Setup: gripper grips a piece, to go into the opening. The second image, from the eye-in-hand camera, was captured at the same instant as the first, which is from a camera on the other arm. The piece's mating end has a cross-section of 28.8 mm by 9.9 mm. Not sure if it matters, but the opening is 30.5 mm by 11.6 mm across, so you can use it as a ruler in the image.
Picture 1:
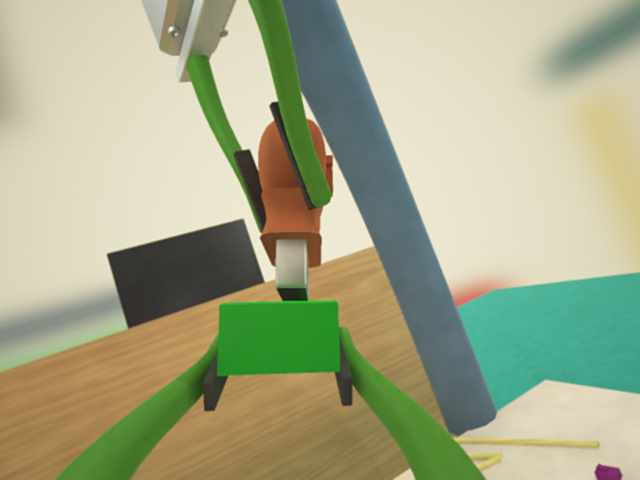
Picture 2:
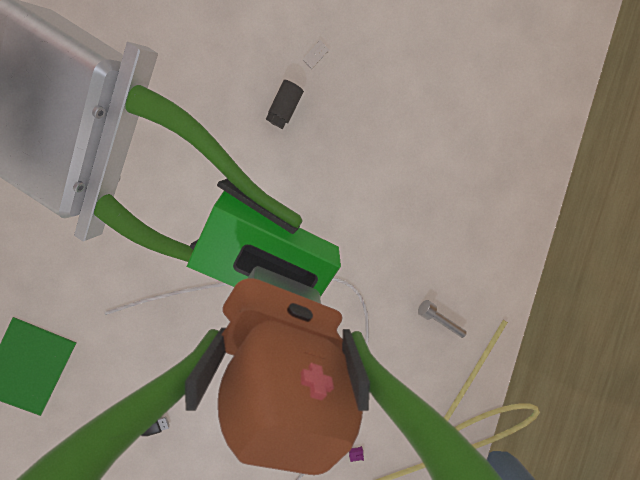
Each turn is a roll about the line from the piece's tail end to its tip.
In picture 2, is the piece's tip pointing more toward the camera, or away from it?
Away
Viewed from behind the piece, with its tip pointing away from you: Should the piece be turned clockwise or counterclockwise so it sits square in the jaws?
Counterclockwise
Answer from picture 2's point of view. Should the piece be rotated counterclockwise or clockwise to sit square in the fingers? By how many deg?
Counterclockwise, 29.6 deg
